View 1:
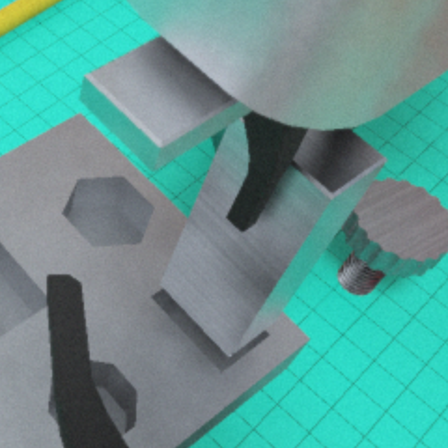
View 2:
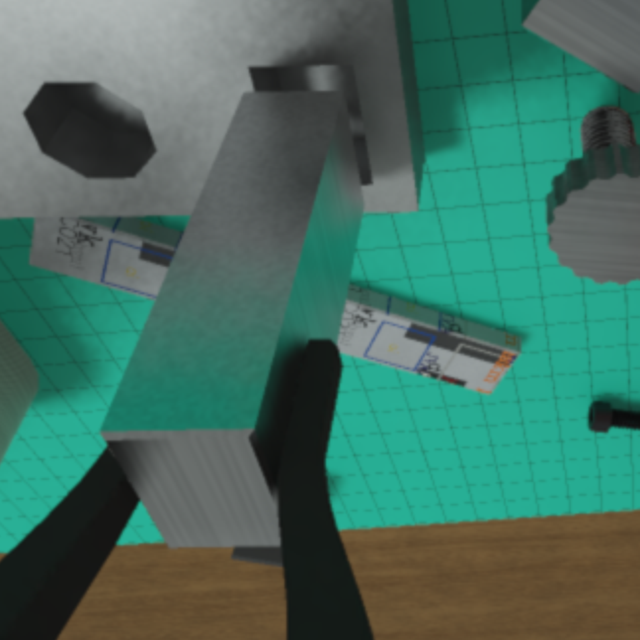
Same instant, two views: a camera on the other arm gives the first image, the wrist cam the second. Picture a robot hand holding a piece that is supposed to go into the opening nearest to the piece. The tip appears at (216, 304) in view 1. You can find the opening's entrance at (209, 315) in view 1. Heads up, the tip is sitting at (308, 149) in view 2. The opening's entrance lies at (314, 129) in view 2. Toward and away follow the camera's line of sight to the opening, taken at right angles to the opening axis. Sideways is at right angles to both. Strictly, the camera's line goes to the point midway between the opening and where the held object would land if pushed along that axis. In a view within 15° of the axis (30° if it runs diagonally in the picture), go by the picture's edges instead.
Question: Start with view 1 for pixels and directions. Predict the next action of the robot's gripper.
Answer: It's lined up and straight, so guide it straight in.
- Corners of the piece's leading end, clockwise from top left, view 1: (162, 286), (204, 257), (270, 322), (228, 355)
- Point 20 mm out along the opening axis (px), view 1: (229, 279)
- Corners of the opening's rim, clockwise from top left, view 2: (247, 66), (353, 65), (373, 185), (279, 186)
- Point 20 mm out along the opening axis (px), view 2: (295, 194)
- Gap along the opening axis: 6.6 mm
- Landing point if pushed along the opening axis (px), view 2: (314, 129)
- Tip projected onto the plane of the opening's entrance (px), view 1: (209, 315)
